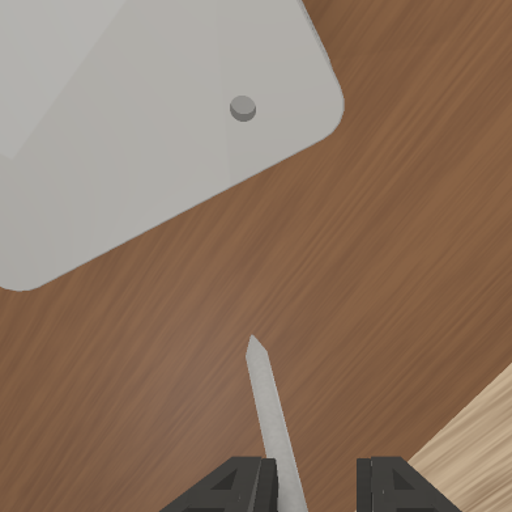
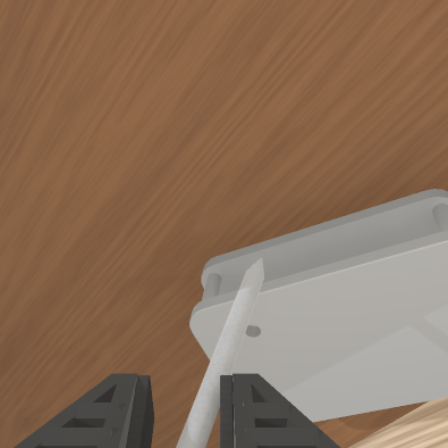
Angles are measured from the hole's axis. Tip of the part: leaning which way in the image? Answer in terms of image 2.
Right
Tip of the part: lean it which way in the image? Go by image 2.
Left
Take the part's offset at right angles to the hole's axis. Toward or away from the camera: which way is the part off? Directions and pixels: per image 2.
Toward the camera
